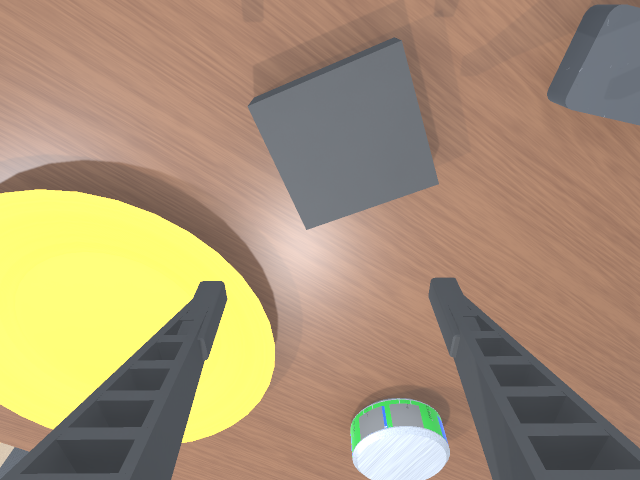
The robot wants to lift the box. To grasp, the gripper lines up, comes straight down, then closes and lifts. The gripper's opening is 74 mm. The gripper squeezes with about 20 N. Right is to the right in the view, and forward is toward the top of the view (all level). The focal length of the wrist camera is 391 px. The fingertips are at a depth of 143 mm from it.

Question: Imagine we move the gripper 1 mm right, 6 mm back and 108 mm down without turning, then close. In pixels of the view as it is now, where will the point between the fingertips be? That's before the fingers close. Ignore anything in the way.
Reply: [326, 187]

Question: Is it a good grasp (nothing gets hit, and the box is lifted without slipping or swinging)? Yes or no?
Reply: No

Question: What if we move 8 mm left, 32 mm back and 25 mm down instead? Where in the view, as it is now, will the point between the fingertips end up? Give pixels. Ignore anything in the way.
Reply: [309, 311]

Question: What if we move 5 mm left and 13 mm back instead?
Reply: [313, 315]

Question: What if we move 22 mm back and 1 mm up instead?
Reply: [326, 335]

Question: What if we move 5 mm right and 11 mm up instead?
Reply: [343, 309]
